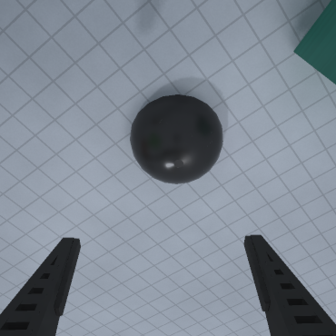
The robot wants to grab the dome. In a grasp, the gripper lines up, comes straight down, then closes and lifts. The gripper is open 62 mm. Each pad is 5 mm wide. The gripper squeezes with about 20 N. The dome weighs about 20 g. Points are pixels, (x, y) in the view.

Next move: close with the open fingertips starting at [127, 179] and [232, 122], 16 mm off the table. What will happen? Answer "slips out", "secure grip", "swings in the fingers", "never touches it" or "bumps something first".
slips out
